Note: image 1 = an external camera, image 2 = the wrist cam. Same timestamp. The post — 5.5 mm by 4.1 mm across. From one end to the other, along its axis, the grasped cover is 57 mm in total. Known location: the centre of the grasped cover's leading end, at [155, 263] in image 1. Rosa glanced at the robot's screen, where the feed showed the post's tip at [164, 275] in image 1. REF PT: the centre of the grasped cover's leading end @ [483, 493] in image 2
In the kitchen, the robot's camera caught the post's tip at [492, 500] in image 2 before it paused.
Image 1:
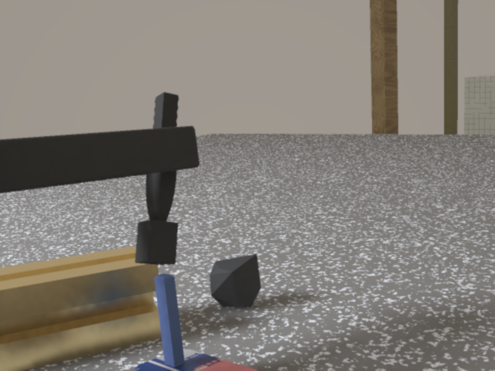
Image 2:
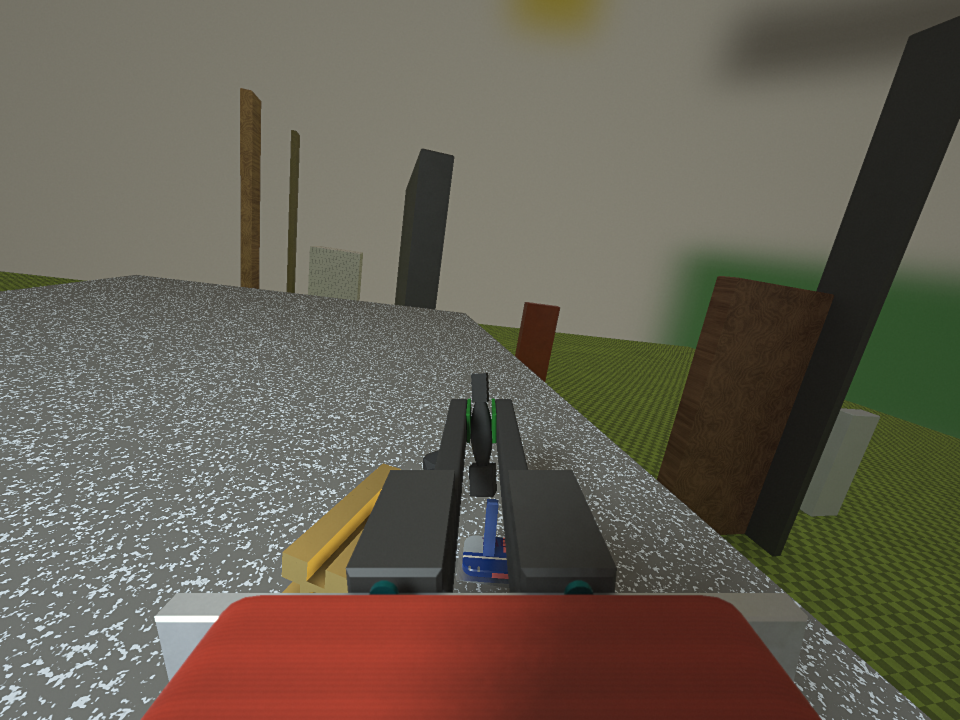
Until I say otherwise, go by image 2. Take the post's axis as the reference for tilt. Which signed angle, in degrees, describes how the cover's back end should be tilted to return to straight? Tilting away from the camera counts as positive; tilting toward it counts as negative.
-17°
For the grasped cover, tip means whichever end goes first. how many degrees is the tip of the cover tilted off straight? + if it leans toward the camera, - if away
+17°
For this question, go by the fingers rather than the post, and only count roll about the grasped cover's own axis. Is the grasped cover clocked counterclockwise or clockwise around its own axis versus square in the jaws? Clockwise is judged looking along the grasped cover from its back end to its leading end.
clockwise
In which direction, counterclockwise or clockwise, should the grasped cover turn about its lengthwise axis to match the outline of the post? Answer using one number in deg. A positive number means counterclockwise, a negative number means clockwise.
+11
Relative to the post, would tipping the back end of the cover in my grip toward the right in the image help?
Yes
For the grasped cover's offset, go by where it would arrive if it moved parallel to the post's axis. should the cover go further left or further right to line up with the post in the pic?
further right
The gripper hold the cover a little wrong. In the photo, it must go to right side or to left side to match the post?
Right side
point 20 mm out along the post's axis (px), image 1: [156, 213]
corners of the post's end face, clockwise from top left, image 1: [157, 275], [163, 273], [171, 274], [164, 276]
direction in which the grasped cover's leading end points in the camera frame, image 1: [-0.05, 0.98, -0.18]
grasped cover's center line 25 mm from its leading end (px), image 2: [481, 440]
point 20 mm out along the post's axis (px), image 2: [495, 463]
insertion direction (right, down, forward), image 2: [-0.07, 0.97, 0.24]
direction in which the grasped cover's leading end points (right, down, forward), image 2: [0.03, 1.00, -0.06]
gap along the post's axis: 3.3 mm
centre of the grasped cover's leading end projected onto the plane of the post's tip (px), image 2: [483, 499]
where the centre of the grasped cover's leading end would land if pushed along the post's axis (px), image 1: [156, 273]
